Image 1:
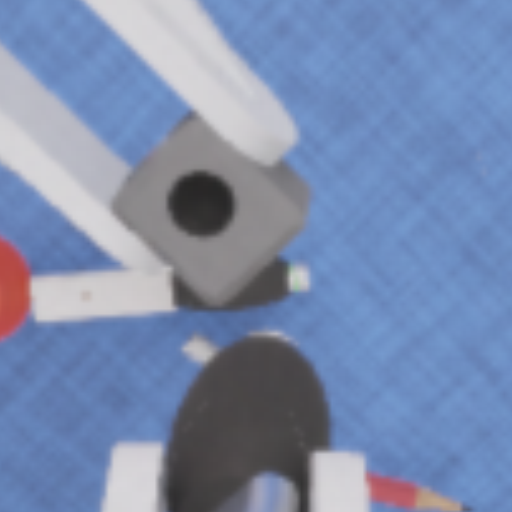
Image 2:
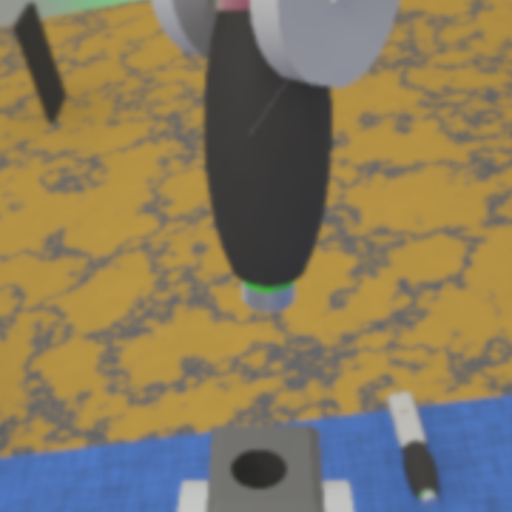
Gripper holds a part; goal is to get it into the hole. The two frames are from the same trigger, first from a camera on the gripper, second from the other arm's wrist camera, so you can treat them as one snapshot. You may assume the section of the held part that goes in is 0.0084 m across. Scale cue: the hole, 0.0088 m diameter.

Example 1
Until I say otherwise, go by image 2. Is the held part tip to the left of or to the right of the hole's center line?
right
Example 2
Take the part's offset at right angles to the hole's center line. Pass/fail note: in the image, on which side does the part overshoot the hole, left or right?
Right
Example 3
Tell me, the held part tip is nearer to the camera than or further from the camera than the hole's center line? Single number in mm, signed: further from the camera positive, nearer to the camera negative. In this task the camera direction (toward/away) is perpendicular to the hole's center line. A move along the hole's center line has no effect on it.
16.7
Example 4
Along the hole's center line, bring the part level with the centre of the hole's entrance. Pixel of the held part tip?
[268, 401]
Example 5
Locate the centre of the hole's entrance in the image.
[258, 468]
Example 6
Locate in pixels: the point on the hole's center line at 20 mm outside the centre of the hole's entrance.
[257, 371]
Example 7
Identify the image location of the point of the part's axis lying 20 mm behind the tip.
[268, 172]
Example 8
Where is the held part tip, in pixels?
[268, 297]
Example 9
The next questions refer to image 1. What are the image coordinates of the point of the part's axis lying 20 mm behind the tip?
[253, 433]
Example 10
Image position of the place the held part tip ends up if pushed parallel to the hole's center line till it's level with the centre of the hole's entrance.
[281, 297]
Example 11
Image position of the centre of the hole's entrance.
[201, 204]
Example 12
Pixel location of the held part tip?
[267, 360]
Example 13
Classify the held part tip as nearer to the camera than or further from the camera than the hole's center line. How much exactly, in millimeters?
further, 9.2 mm
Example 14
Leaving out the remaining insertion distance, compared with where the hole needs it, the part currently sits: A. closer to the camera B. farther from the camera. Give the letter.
B
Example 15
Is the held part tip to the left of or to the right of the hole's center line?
right
